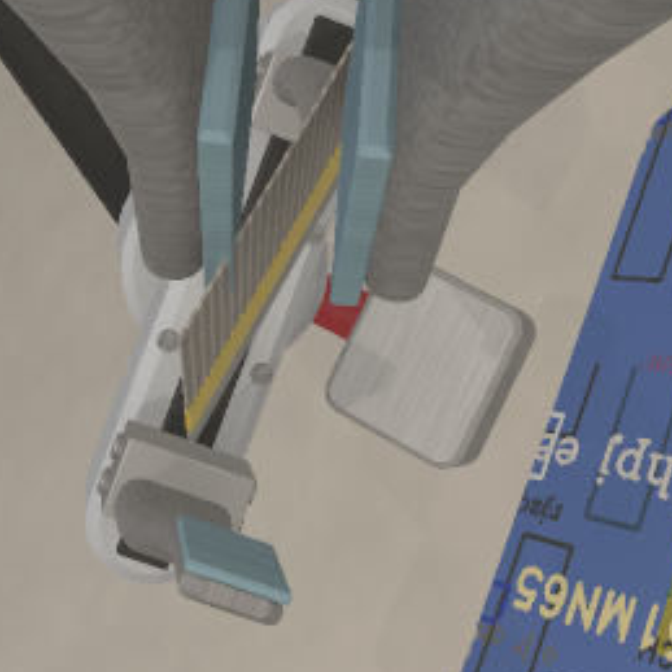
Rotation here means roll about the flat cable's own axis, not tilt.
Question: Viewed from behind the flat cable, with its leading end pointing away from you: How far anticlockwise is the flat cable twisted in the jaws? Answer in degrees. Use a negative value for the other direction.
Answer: -22.7
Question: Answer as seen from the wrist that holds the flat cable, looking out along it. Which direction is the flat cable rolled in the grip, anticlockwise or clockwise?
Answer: clockwise
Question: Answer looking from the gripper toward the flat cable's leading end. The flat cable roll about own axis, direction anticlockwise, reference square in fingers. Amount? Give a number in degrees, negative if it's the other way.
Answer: -22.7
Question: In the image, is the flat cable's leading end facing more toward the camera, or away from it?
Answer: away
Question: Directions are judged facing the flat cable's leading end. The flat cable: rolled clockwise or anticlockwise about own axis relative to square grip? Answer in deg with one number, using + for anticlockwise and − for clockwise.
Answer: 22.7
